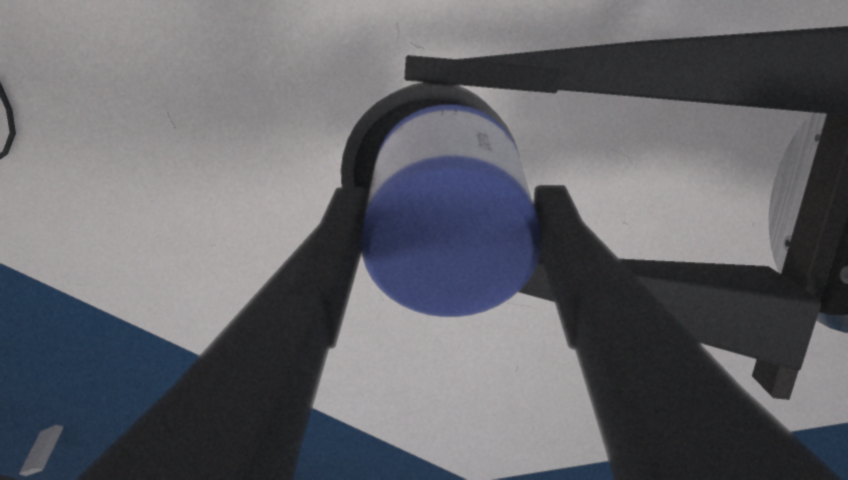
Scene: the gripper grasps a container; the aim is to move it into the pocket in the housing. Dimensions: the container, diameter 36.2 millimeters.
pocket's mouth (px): (430, 177)
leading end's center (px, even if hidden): (447, 170)
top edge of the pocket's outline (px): (430, 98)
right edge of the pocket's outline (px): (507, 178)
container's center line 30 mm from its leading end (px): (450, 234)
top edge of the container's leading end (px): (449, 110)

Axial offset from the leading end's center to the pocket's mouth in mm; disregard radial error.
Can't tell exactly when looking along the axis: roughly 0 to 16 mm. A side view would help.
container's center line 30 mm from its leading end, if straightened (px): (447, 197)
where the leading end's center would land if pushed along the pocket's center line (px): (447, 166)

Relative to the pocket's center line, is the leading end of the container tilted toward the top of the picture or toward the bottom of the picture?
up

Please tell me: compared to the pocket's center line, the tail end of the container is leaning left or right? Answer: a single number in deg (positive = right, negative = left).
1.2

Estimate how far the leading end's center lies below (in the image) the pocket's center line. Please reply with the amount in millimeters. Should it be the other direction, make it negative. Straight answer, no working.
-3.1
